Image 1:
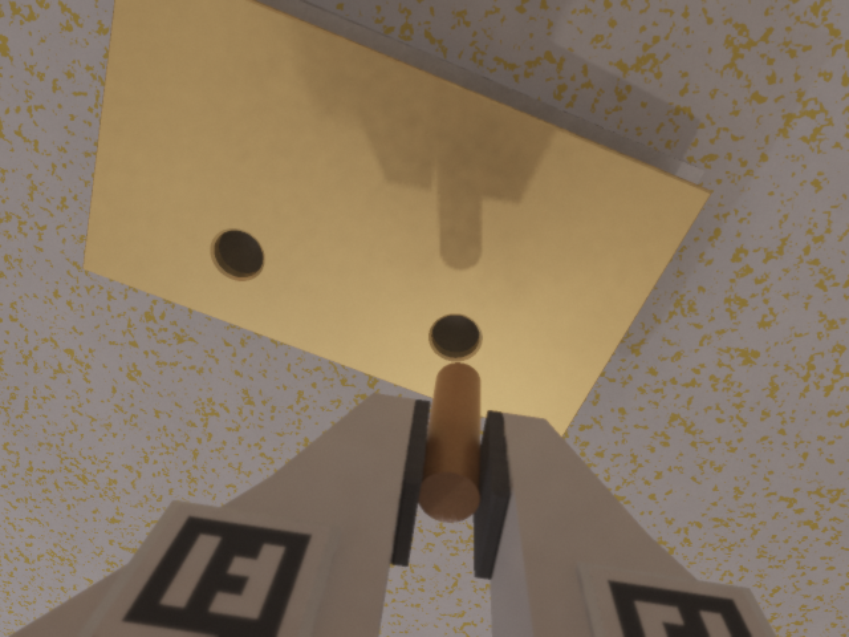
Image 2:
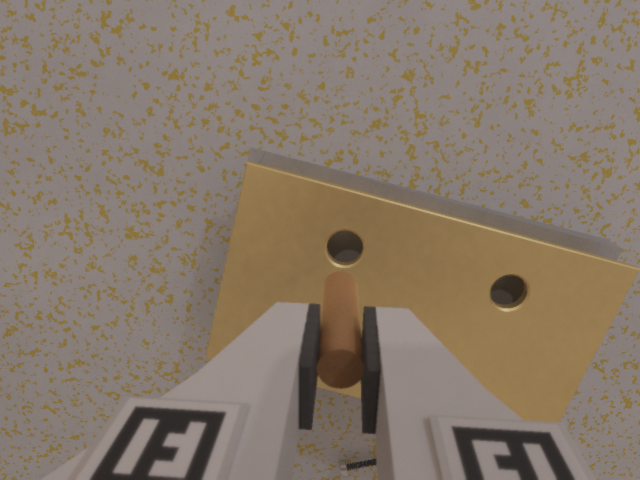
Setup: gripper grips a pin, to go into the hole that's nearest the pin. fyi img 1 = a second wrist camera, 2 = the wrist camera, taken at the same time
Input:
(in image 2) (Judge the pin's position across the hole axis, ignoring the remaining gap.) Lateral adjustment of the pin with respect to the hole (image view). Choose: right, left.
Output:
Right

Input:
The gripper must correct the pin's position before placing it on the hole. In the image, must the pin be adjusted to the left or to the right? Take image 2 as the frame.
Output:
To the right

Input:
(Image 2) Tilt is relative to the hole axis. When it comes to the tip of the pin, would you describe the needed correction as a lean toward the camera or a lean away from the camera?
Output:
Away

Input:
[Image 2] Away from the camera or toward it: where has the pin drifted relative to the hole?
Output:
Away from it
